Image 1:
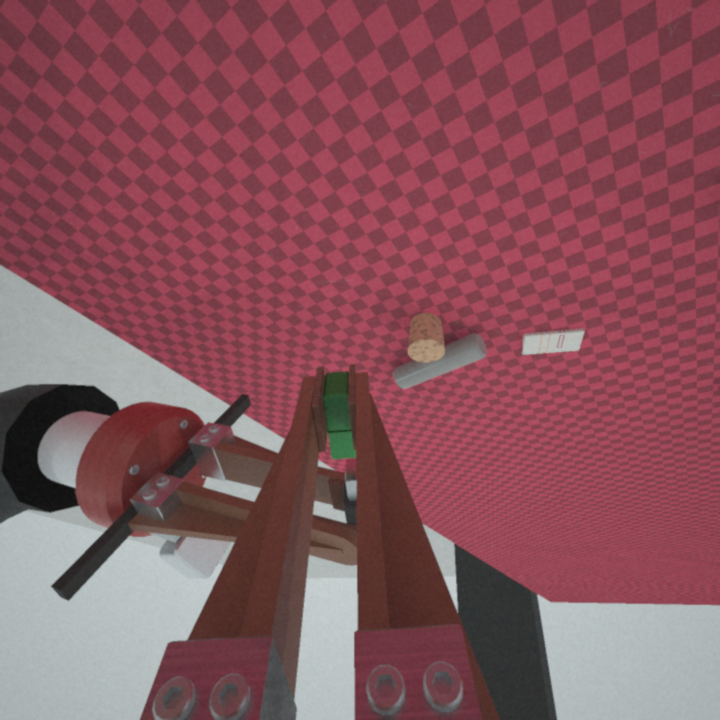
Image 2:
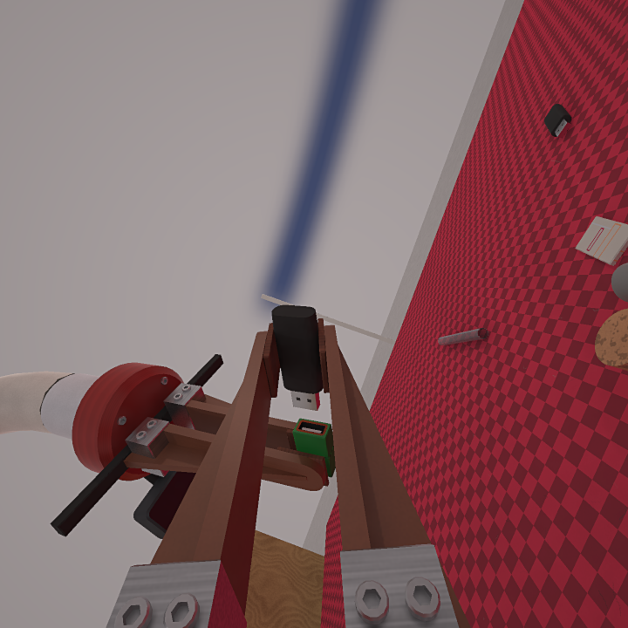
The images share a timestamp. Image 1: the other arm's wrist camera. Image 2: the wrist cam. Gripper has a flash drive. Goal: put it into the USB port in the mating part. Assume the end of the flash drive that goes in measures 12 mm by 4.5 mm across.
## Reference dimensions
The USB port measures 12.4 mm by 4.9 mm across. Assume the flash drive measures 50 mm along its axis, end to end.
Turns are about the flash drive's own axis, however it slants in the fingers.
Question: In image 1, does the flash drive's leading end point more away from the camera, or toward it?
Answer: toward
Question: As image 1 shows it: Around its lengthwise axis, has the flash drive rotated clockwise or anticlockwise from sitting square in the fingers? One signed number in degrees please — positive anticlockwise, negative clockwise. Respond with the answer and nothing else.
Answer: +20
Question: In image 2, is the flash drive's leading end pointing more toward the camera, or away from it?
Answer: away
